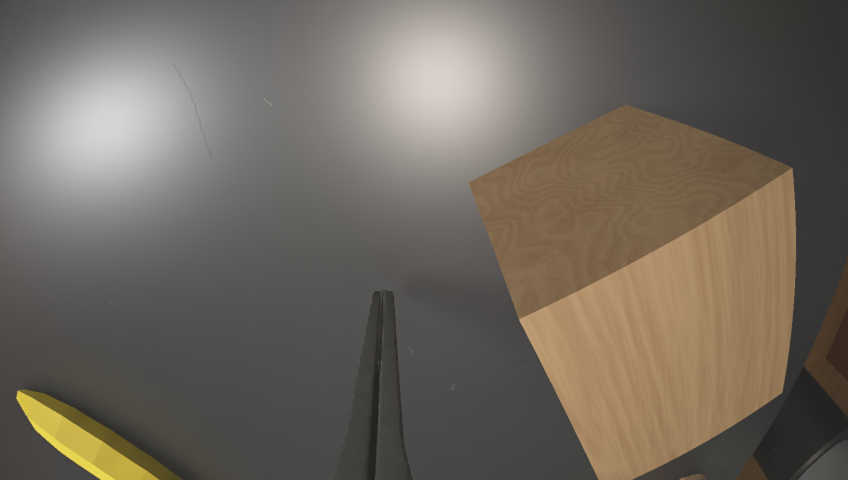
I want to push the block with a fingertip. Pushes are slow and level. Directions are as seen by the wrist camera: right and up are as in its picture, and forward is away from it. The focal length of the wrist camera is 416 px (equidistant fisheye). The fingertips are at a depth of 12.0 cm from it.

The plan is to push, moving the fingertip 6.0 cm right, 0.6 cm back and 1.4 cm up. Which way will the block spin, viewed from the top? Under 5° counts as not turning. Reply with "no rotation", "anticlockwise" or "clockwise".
no rotation

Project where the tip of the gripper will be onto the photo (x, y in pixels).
[591, 247]

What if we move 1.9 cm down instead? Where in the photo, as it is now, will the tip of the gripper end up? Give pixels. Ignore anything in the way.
[385, 358]

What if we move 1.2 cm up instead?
[383, 255]

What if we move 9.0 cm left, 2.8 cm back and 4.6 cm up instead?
[82, 141]
